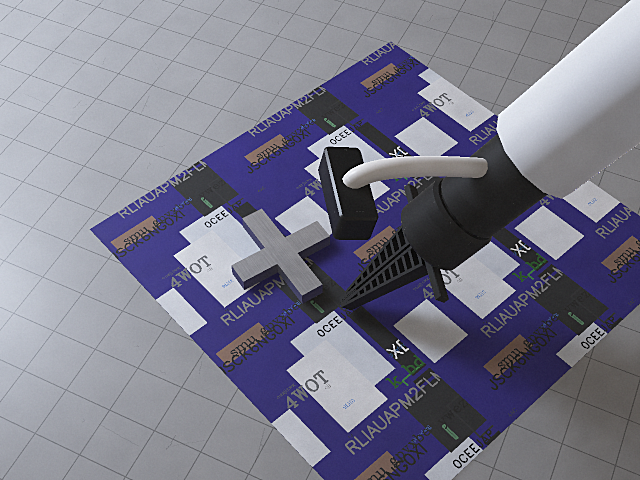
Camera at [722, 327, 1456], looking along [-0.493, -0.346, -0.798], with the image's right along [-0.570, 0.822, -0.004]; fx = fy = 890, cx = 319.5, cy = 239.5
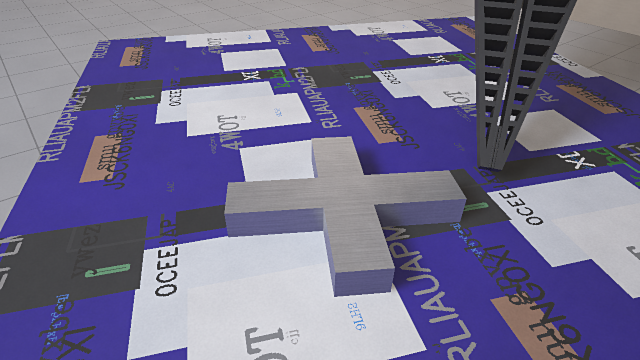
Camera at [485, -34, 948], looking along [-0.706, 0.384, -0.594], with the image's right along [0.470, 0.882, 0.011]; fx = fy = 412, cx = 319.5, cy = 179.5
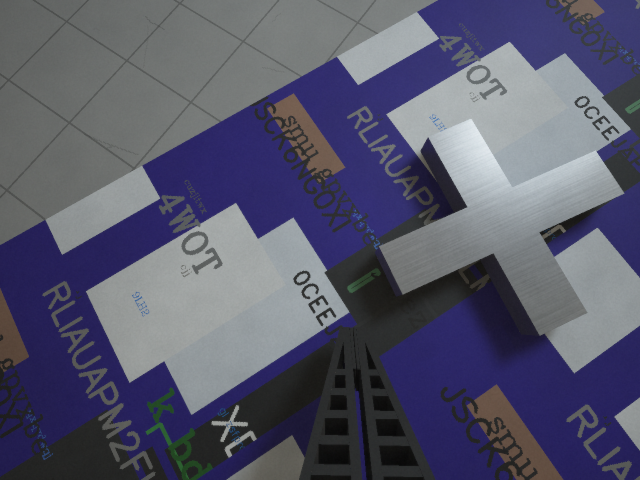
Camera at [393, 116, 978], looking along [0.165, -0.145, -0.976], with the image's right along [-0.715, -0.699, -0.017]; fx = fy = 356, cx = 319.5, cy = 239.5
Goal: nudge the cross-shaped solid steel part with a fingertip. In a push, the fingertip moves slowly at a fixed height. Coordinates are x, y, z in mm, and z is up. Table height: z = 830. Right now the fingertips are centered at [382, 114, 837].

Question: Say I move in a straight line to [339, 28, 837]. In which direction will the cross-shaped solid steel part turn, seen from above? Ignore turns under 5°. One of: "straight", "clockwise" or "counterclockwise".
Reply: counterclockwise
